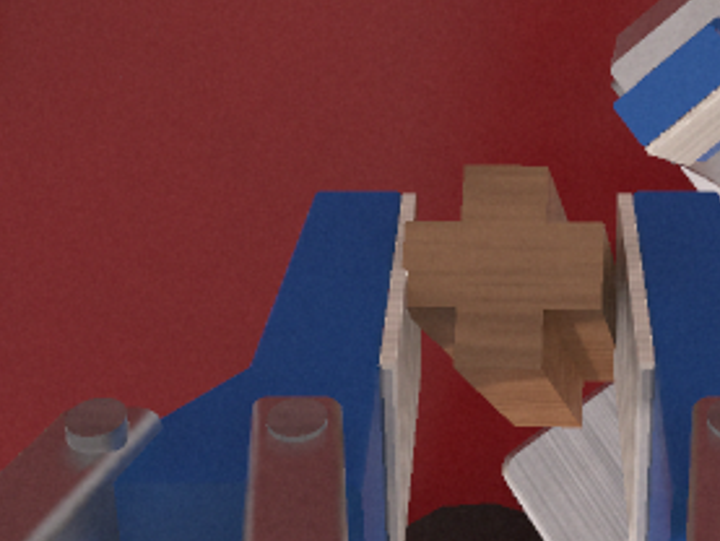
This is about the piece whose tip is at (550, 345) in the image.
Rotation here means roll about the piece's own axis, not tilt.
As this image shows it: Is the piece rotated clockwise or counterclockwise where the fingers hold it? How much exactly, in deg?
2 deg clockwise
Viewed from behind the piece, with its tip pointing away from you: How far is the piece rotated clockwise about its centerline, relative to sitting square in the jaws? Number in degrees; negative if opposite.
2
